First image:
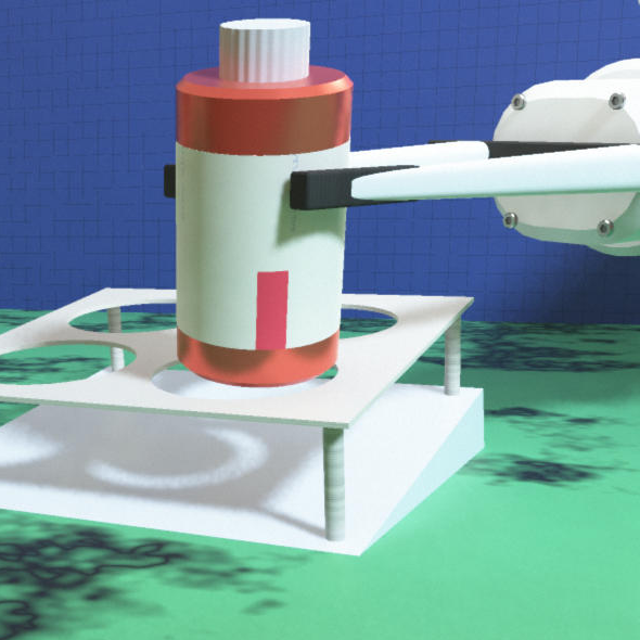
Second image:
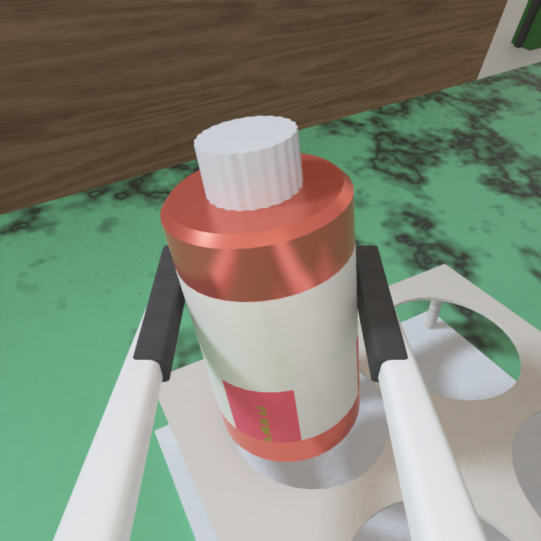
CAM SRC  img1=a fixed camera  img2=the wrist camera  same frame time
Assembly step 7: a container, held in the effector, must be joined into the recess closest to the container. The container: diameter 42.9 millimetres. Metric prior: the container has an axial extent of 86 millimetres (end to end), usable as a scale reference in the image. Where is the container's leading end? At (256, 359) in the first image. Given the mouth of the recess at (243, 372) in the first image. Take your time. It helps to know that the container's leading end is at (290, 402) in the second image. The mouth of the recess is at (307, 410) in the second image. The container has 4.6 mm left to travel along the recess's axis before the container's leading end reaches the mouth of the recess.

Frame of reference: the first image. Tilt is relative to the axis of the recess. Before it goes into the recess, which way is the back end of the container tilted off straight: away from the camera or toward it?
The back end is tilted 7.0° toward the camera.
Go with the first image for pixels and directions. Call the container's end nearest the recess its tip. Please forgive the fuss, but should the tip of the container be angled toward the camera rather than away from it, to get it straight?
Yes
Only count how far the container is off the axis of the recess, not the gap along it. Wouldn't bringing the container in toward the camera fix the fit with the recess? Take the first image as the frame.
No
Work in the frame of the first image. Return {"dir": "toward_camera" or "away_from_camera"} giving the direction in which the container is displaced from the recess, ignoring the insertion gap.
{"dir": "toward_camera"}
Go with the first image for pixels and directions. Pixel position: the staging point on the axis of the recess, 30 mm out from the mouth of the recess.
(238, 263)
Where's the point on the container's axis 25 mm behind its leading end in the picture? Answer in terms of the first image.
(258, 270)
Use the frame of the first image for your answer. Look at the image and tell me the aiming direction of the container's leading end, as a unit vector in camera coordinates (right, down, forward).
[0.04, 0.91, 0.41]
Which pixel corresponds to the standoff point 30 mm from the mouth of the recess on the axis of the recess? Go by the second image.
(312, 345)
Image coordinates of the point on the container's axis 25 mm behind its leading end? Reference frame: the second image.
(281, 345)
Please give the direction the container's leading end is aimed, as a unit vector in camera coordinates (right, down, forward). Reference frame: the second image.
[0.13, 0.80, 0.58]
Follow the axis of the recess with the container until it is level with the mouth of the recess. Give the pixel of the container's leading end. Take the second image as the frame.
(290, 410)
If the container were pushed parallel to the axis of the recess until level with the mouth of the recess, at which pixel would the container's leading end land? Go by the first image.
(257, 375)
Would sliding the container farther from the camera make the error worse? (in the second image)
No
